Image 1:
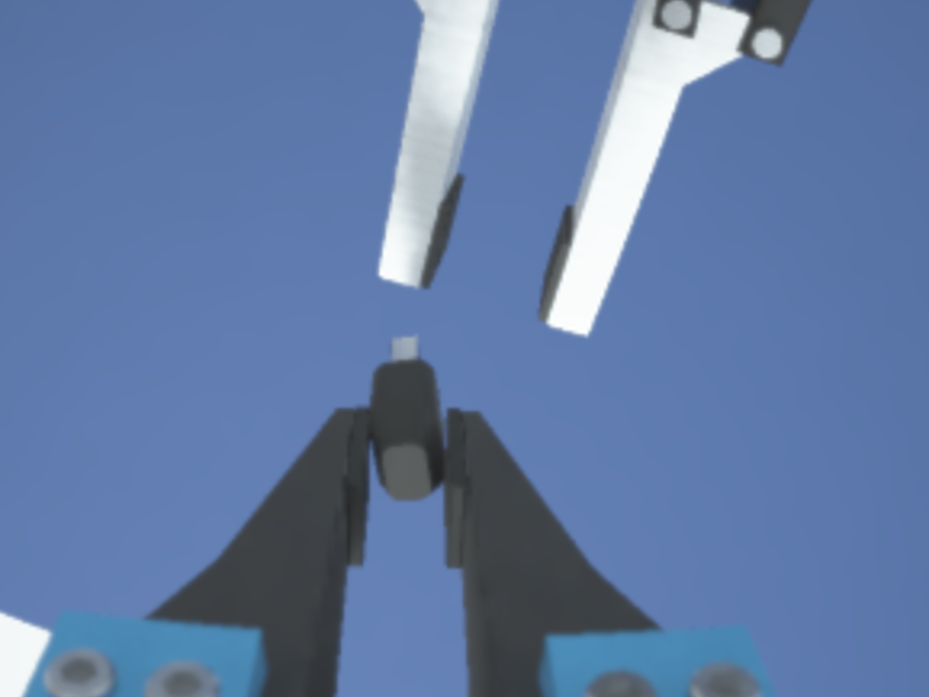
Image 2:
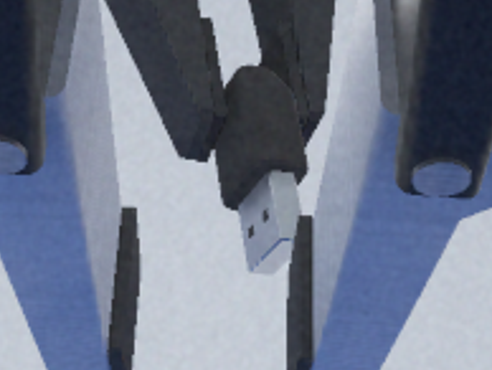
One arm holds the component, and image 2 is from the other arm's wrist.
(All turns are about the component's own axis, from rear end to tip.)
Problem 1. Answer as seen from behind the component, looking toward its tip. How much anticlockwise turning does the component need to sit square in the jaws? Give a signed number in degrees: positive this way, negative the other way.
-9

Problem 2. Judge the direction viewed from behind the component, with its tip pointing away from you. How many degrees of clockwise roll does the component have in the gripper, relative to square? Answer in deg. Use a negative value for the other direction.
-9

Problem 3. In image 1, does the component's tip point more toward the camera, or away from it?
Away
